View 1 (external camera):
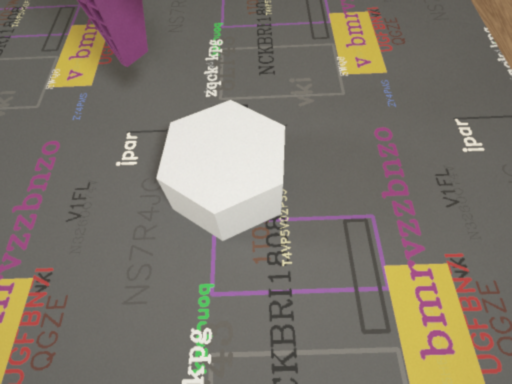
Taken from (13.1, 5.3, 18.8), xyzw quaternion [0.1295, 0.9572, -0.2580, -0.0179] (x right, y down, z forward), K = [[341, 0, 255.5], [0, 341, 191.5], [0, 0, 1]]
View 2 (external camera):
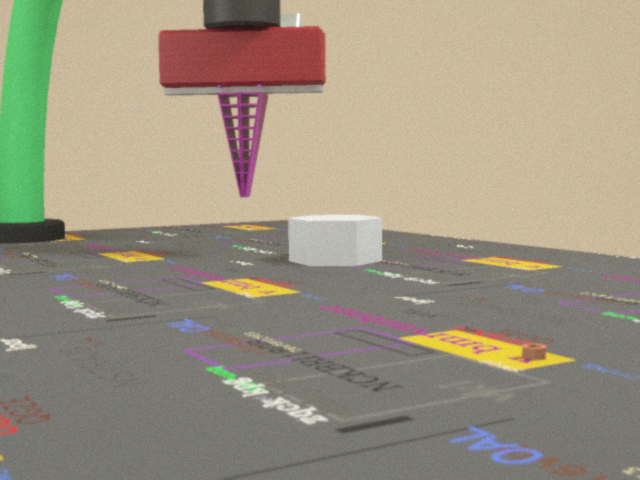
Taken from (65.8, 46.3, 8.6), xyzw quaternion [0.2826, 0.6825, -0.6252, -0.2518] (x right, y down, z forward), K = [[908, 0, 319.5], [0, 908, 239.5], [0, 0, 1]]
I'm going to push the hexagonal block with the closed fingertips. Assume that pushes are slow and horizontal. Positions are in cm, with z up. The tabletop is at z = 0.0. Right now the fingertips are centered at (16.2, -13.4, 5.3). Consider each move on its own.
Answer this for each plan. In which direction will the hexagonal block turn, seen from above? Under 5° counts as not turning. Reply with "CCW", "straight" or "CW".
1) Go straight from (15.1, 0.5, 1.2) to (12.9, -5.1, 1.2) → straight
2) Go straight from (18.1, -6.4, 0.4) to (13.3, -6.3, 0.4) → straight
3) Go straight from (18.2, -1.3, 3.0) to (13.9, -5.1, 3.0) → straight
